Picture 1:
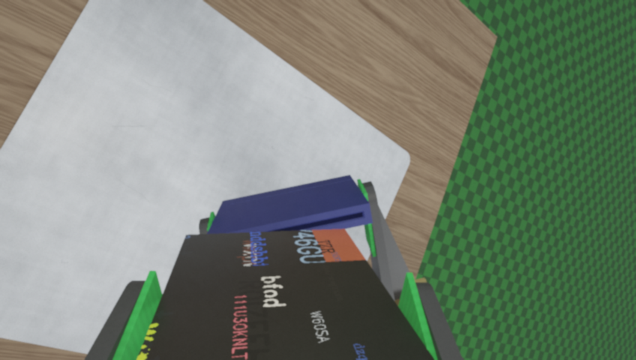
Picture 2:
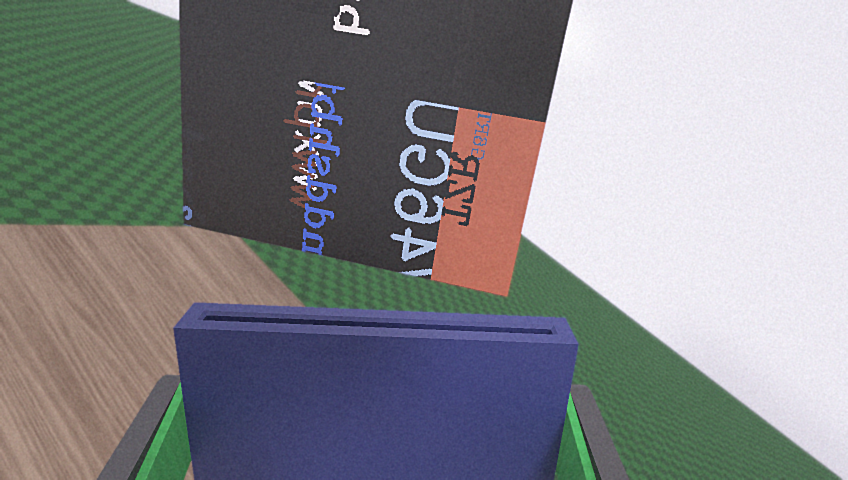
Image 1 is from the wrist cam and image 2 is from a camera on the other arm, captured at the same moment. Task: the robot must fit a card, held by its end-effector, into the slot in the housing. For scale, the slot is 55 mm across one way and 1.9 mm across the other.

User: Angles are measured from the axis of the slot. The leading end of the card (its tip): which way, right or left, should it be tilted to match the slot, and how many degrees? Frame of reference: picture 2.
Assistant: Right, 5°
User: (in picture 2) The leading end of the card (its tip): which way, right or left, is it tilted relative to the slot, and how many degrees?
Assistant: Left, 5°
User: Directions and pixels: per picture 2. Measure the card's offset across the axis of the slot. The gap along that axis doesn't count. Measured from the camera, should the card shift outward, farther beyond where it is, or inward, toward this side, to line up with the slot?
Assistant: Inward
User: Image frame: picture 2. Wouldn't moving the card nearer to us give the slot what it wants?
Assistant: Yes
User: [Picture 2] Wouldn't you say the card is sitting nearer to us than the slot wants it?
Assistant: No
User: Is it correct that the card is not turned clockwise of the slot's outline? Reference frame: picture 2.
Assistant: No
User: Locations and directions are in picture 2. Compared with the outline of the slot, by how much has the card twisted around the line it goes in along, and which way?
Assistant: Clockwise, 12°.
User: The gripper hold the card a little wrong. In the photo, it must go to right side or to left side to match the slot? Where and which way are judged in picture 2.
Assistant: Right side
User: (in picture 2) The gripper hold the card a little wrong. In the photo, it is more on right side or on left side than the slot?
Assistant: Left side
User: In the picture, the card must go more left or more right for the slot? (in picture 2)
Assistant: More right
